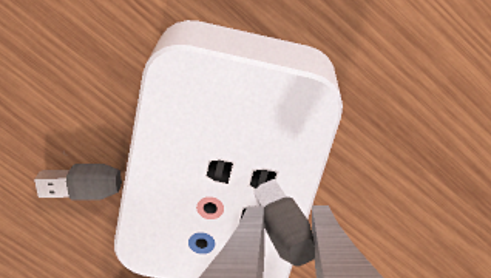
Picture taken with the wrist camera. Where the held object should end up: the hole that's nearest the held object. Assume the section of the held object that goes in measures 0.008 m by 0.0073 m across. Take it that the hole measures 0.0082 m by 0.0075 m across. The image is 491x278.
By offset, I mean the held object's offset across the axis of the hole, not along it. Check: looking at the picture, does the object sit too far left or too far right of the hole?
Too far right
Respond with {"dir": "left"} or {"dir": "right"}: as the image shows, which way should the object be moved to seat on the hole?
{"dir": "left"}
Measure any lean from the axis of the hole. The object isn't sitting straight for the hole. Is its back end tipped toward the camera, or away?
Toward
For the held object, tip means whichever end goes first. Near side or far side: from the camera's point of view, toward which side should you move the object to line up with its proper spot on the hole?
Far side
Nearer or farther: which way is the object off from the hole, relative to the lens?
Nearer
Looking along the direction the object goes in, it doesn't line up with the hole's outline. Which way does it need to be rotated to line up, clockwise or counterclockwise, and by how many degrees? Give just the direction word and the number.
clockwise 27
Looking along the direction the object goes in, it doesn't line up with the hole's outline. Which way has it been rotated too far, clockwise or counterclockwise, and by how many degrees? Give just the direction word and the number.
counterclockwise 27
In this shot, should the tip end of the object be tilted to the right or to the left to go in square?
It should be tilted to the right.
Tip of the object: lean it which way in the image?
Right
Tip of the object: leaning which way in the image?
Left
